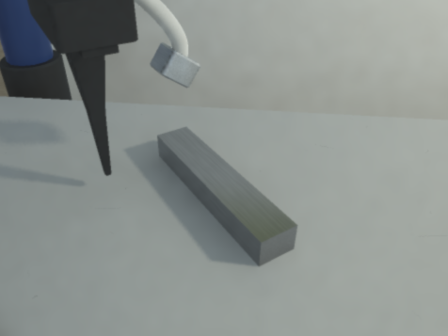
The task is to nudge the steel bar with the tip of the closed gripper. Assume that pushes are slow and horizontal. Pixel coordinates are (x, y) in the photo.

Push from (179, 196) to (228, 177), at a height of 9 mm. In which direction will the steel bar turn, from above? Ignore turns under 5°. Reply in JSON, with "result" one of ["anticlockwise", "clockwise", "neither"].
{"result": "clockwise"}
